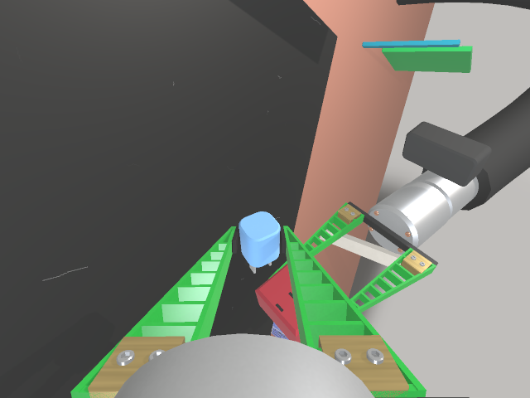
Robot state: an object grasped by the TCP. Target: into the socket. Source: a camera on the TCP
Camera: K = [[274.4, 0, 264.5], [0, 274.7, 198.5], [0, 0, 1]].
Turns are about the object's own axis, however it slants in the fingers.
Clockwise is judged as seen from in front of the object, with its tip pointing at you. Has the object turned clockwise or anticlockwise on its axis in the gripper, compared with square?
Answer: clockwise
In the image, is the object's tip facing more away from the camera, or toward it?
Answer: away
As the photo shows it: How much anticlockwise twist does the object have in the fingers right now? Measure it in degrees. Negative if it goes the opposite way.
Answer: 30.4
